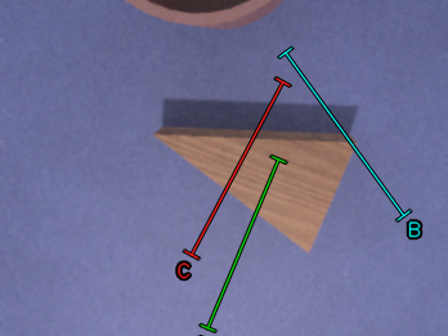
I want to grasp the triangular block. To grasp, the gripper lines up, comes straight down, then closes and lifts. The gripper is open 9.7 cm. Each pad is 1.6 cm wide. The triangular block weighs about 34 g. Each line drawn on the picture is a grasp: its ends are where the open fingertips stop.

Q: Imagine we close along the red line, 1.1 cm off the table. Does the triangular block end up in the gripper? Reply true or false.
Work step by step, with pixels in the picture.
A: Open fingertips: (191, 254) and (282, 82)
Way in: clear.
The fingers overlap it by 1.1 cm from their tips.
Width at the pads: 3.1 cm
Once gripped, the pads press on it about 20° from head-on.
Weight: about 34 g
Center of mass: (273, 172), 1.6 cm horizontally from the middle of where it's gripped
The pads can hold that.
Answer: true
